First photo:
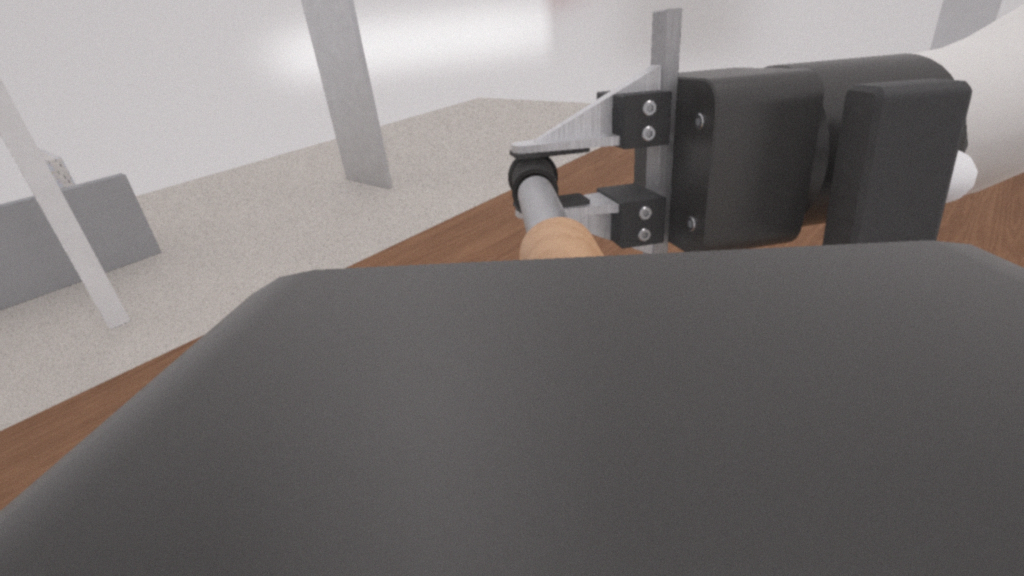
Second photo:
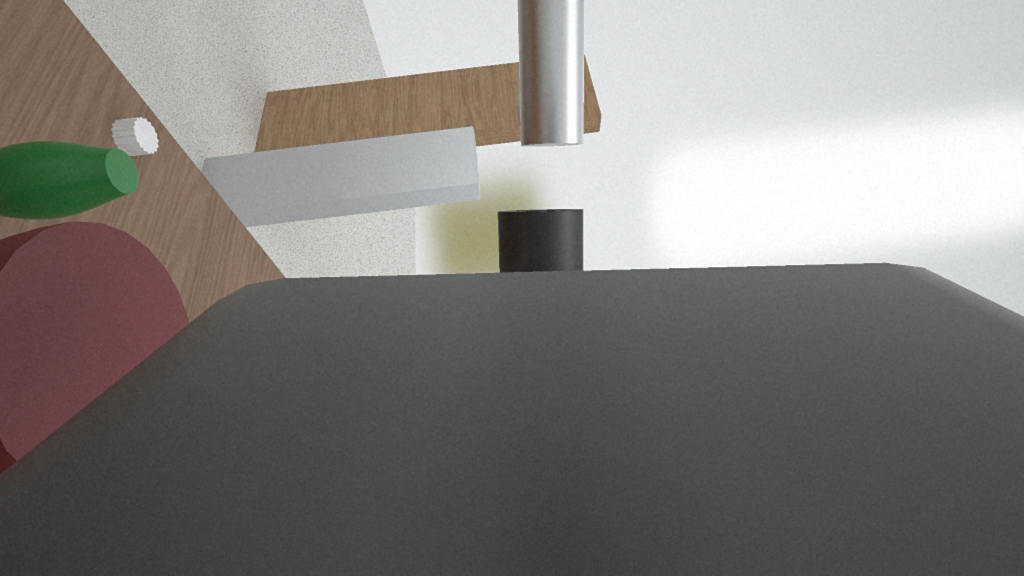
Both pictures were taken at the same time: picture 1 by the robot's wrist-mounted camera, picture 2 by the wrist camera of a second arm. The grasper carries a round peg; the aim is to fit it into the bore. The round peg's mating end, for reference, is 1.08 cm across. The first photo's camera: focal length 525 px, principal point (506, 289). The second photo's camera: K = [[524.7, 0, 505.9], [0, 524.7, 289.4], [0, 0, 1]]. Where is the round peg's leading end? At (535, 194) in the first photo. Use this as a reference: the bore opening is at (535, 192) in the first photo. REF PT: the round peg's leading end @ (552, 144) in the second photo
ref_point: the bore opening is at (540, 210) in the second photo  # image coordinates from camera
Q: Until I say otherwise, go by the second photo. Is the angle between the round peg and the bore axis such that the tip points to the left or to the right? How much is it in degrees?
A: 0 deg

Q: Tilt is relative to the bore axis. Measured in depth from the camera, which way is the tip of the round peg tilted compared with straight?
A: Away from the camera

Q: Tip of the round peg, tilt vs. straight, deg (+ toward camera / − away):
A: -3°
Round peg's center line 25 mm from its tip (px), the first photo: (544, 217)
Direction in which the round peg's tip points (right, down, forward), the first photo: [-0.04, -0.41, 0.91]
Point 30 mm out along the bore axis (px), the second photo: (537, 27)
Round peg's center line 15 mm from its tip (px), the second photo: (551, 51)
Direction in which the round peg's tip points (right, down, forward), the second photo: [0.03, 0.98, 0.22]
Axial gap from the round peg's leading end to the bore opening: 11.1 mm
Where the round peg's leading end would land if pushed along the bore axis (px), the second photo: (552, 209)
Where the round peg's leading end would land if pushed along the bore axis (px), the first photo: (534, 185)

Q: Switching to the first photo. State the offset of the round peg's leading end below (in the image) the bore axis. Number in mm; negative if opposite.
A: -2.2
